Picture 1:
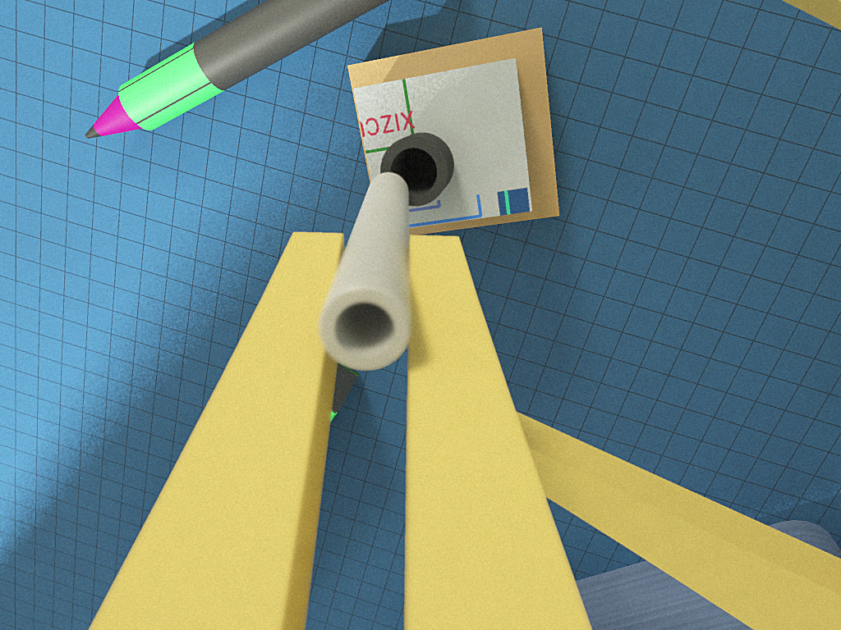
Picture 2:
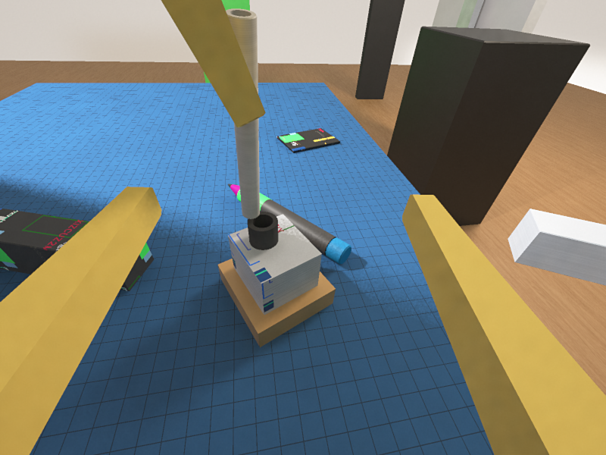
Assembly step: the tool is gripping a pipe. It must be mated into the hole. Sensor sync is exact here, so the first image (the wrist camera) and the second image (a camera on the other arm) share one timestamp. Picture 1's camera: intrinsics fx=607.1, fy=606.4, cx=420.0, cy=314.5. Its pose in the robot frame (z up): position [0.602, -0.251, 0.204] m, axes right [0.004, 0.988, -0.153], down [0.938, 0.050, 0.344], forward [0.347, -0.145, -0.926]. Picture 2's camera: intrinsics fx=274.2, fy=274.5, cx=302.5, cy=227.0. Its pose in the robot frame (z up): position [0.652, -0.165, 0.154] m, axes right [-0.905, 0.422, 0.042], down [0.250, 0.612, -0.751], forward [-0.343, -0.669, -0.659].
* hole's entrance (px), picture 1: (413, 172)
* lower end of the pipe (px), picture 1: (388, 192)
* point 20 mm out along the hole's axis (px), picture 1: (398, 184)
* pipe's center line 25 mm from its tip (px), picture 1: (384, 213)
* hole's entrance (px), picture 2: (262, 221)
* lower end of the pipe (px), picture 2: (250, 212)
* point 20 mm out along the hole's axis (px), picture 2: (260, 189)
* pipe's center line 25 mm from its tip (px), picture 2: (249, 176)
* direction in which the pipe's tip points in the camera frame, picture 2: [-0.11, 0.63, 0.77]
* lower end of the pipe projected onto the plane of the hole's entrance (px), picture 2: (251, 216)
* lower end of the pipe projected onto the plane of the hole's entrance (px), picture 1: (391, 190)
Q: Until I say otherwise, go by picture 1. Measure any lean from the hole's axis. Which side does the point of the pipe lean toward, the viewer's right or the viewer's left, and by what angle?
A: The viewer's left, 10°
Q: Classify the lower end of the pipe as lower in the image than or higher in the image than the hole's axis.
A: lower
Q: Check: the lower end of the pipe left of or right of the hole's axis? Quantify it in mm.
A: 5.6 mm left
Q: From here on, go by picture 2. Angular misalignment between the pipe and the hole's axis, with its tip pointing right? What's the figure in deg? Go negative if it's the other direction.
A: -2
